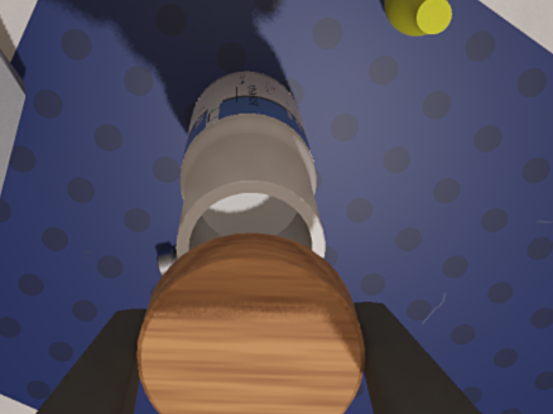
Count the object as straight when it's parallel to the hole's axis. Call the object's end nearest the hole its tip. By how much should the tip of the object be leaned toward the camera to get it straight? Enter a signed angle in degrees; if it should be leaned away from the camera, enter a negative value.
3.8°
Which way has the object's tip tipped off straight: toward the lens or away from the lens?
Away from the lens, by 3.8°.
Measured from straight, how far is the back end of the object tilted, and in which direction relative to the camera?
3.8°, toward the camera
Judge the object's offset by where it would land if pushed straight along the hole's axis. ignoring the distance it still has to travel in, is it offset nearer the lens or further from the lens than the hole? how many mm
further from the lens, 1.7 mm
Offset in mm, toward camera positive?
-1.7 mm
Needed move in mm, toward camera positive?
1.7 mm
